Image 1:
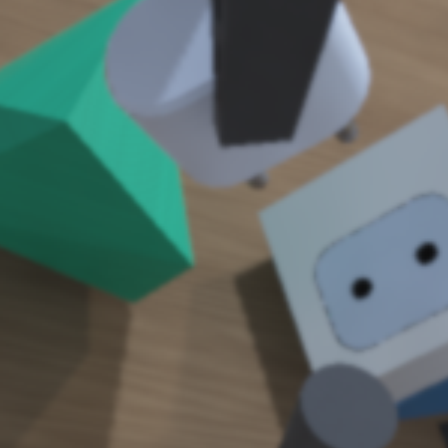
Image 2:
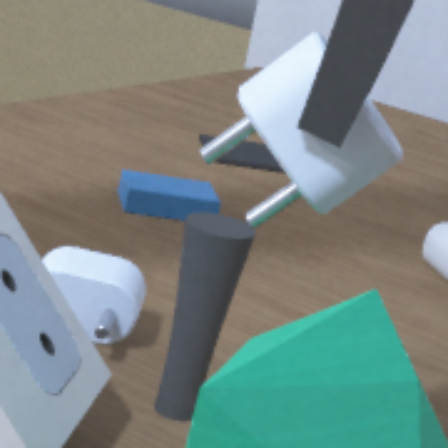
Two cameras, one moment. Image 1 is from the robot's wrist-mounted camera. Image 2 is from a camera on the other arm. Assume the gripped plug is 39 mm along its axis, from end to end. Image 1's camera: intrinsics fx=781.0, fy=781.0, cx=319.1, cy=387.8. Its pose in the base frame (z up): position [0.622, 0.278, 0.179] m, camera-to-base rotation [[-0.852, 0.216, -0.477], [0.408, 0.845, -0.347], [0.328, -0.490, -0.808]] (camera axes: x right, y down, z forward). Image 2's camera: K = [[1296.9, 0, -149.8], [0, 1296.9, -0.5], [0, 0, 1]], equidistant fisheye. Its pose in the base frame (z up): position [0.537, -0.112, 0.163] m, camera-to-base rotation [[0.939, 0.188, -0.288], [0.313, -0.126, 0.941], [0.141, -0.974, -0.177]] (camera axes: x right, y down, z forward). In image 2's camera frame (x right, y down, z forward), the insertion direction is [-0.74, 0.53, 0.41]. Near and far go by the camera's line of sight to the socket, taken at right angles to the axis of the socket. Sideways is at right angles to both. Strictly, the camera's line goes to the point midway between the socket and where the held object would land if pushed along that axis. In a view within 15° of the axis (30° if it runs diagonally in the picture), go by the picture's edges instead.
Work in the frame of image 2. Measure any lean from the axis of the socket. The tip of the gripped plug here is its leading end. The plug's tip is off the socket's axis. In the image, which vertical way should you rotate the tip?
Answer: Up

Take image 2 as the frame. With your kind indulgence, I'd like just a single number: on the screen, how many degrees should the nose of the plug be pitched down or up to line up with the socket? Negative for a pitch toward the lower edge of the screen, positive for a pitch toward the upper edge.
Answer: +5°

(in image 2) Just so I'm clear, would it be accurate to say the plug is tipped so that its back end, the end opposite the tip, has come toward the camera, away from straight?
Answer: No

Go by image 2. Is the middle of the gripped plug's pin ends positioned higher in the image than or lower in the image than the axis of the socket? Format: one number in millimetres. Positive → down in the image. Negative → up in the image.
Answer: -3

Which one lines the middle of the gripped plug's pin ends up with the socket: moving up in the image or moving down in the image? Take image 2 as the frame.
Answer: down

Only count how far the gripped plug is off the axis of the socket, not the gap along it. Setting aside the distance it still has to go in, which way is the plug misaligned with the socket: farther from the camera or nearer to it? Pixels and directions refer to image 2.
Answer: Farther
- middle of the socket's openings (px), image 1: (393, 271)
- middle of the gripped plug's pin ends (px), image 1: (303, 158)
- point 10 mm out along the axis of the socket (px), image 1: (379, 255)
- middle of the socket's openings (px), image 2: (28, 312)
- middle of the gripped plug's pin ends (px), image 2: (226, 190)
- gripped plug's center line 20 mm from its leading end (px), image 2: (294, 142)
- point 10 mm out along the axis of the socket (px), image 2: (60, 295)
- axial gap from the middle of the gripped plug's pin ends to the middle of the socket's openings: 59 mm
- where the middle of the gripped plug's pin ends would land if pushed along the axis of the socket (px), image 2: (27, 301)
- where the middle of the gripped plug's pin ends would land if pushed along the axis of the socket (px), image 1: (405, 277)

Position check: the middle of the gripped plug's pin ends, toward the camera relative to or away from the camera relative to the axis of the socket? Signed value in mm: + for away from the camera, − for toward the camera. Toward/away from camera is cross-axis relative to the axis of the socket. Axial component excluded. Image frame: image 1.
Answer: -4
